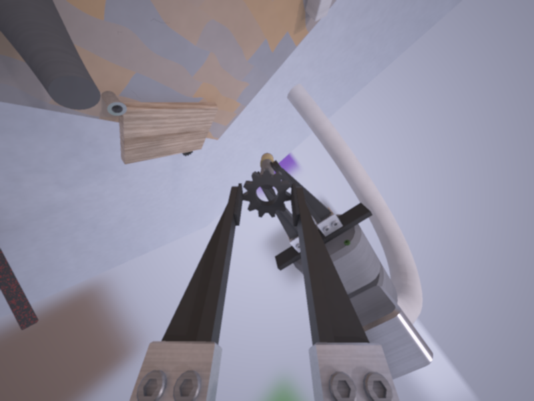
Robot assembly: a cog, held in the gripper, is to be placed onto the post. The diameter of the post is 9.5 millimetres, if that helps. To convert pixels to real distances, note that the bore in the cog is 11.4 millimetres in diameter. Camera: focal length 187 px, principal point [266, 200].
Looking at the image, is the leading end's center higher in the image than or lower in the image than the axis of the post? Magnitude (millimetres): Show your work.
Leading end at [266, 191], post at [267, 181]
Gap along the axis ≈ 4.2 mm
Pushed straight on, it lands at [266, 189]
Its miss has a component of 8.3 px down in the image
Scale that way ≈ 1.73 px/mm
Offset = 8.3 / 1.73 = 4.8 mm
Answer: lower, 4.8 mm
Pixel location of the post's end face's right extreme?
[275, 181]
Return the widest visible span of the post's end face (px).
17 px
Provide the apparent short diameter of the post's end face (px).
17 px
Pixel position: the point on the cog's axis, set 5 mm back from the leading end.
[266, 194]
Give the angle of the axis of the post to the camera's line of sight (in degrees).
13°
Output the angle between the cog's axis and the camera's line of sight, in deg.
16°
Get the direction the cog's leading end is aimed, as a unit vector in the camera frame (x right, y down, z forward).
[0.01, -0.33, 0.94]
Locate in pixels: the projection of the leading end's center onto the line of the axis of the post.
[267, 182]
